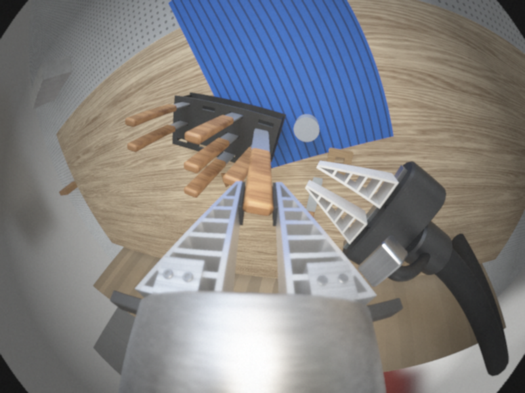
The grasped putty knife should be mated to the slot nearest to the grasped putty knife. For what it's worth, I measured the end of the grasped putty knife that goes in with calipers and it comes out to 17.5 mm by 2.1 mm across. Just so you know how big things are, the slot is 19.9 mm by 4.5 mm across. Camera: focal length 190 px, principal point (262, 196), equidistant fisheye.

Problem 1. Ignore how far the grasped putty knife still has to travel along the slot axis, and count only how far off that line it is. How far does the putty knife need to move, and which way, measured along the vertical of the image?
5.8 mm toward the top

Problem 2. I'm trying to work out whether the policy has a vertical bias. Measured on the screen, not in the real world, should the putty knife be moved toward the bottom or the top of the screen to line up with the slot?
Top

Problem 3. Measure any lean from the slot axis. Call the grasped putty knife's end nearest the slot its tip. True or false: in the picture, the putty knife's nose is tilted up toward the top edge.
True

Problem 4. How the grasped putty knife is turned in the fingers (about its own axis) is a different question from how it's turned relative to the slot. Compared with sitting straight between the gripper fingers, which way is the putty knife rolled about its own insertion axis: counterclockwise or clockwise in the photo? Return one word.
clockwise

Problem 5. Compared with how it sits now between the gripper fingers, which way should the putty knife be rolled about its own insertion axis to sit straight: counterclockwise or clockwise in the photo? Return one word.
counterclockwise

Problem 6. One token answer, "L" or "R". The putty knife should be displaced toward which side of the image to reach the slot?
R

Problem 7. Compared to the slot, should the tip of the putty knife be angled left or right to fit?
Right.

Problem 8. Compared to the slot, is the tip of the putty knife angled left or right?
Left.
